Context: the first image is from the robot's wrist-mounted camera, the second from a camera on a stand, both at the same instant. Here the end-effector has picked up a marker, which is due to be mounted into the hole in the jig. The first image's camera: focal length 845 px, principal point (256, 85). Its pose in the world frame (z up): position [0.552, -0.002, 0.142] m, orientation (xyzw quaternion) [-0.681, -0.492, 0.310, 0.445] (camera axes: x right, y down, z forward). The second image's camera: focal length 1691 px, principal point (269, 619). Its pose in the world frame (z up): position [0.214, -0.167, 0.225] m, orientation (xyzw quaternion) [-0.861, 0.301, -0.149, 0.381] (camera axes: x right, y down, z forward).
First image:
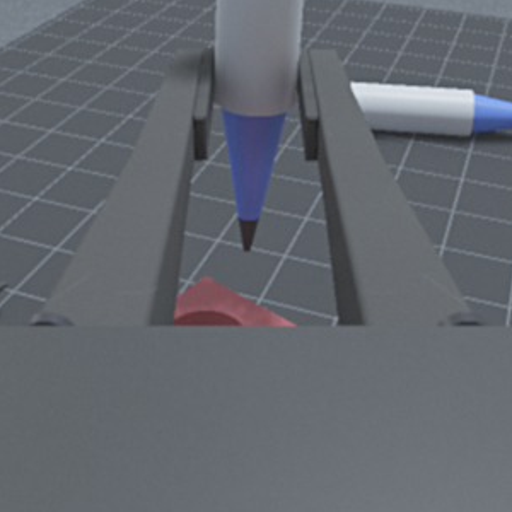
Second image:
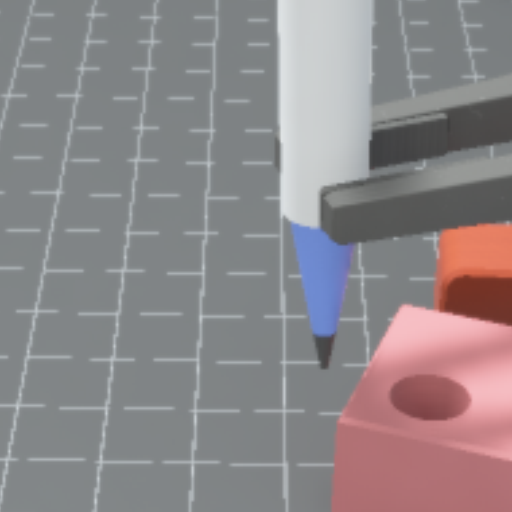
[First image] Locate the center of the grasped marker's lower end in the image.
(247, 249)

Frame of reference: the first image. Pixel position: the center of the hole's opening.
(204, 338)

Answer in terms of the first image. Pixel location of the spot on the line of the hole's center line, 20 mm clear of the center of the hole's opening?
(203, 253)

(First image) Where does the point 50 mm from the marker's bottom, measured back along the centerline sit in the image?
(258, 29)

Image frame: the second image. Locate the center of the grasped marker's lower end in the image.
(324, 367)

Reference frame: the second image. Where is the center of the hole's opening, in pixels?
(430, 397)

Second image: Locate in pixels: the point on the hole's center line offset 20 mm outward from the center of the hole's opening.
(439, 312)

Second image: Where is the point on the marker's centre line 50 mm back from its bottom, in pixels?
(325, 134)

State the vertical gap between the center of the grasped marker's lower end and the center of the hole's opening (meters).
0.006 m

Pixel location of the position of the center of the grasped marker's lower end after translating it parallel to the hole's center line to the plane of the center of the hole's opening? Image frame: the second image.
(322, 393)

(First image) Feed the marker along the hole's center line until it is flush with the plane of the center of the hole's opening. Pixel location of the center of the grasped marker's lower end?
(246, 274)

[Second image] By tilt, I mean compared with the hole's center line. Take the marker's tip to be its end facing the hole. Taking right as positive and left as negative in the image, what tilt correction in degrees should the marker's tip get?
-3°

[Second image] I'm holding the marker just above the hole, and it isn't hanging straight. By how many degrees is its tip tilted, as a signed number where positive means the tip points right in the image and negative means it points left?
3°

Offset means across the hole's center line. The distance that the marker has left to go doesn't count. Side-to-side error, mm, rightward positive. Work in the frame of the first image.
9 mm
